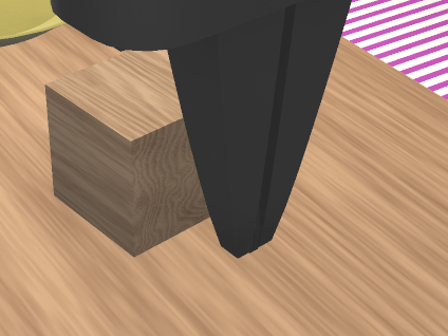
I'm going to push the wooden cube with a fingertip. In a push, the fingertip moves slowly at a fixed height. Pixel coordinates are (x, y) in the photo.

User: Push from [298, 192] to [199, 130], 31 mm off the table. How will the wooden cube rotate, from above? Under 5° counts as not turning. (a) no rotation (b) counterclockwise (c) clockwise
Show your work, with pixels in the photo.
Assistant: In the photo, it goes mostly left.
The center of mass is at [142, 145]. Projected to the push's height, it's at [142, 137].
The push's line passes above the center of mass.
Pushing left, above the center of mass, turns it counterclockwise.
Answer: b
